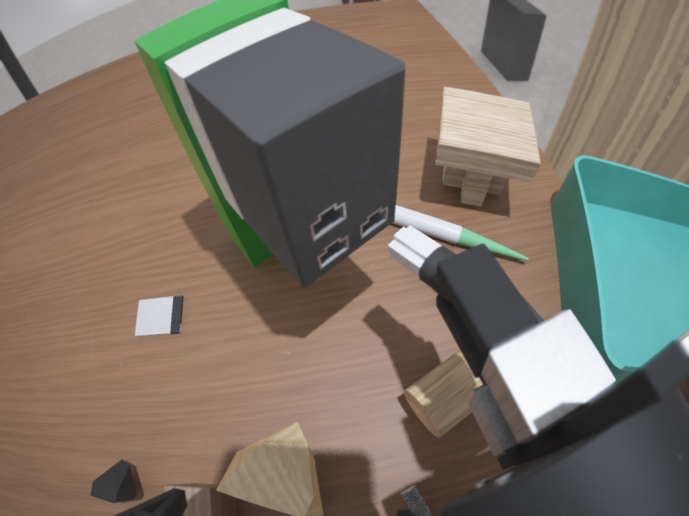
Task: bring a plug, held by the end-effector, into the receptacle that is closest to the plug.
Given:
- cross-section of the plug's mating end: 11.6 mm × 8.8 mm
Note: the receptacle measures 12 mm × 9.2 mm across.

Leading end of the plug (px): (399, 240)
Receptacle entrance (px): (374, 223)
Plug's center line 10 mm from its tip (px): (420, 254)
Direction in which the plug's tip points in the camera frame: [-0.66, -0.52, 0.55]
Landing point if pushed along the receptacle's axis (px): (376, 219)
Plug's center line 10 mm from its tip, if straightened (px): (419, 258)

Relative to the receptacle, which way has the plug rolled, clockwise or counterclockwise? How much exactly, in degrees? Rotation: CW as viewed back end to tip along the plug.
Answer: 2 degrees counterclockwise

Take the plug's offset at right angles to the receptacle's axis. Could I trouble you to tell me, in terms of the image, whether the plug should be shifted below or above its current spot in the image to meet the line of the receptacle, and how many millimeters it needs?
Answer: Below, 1 mm

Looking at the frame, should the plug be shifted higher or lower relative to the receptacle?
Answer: Lower

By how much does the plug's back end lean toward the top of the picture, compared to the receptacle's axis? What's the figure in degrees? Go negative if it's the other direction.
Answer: 7

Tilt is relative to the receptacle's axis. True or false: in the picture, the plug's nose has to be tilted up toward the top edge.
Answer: True

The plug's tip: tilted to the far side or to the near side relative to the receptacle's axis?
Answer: Far side
